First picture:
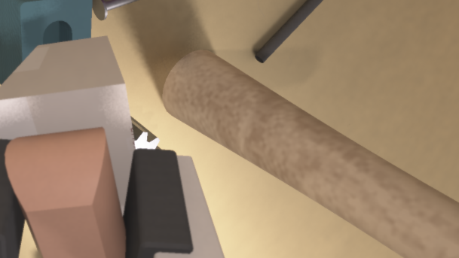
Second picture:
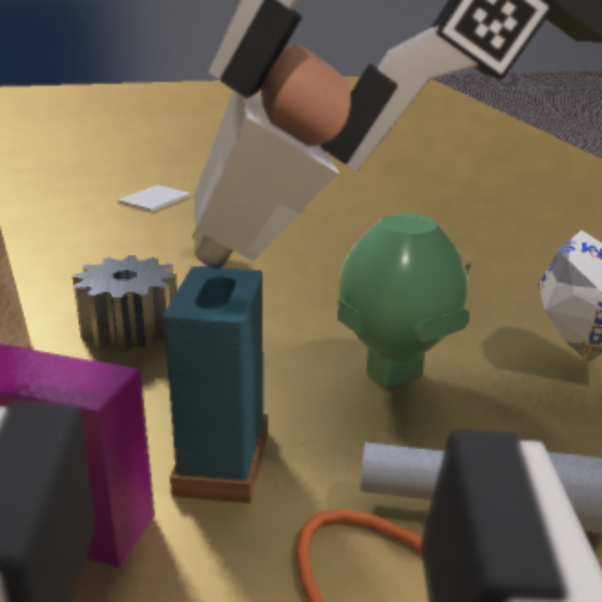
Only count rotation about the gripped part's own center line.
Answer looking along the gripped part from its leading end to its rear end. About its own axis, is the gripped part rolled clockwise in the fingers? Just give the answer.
yes
